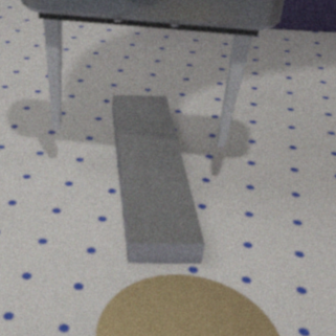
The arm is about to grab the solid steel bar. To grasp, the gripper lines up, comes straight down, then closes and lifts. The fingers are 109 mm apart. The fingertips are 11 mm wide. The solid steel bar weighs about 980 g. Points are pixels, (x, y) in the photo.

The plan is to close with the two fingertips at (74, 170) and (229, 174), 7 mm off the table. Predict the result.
It's held firmly, and lifts cleanly.
